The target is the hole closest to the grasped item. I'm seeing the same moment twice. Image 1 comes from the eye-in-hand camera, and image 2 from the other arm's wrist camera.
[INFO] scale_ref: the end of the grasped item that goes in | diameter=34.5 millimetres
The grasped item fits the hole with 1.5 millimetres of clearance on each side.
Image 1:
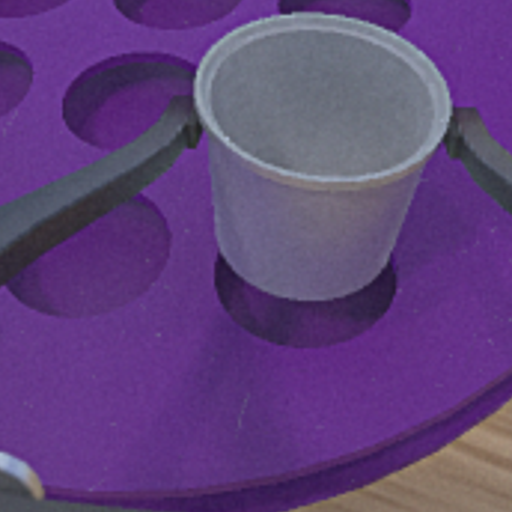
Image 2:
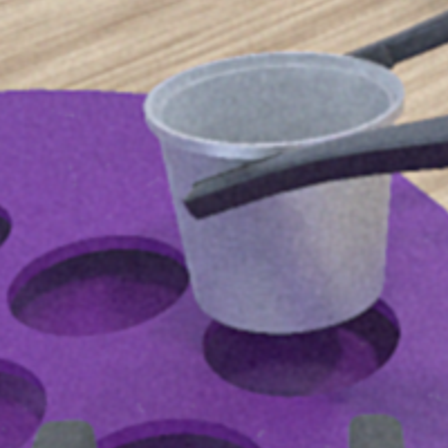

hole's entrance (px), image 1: (305, 271)
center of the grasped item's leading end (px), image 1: (304, 229)
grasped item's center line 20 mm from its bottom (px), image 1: (314, 156)
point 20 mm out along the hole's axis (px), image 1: (307, 205)
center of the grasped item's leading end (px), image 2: (289, 283)
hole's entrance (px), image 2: (301, 335)
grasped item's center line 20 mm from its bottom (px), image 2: (281, 182)
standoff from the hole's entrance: 11.8 mm
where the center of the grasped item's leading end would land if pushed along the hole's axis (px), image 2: (294, 335)
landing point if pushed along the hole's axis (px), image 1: (303, 267)
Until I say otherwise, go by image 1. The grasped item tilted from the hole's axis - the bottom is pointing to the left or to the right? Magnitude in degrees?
4° left
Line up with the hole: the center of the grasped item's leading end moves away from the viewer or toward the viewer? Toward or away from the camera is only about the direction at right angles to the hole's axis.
toward
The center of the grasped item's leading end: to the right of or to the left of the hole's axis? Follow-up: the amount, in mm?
0.5 mm left
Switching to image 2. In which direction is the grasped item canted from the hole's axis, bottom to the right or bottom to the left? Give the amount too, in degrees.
2° left
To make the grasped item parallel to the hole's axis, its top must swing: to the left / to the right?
left
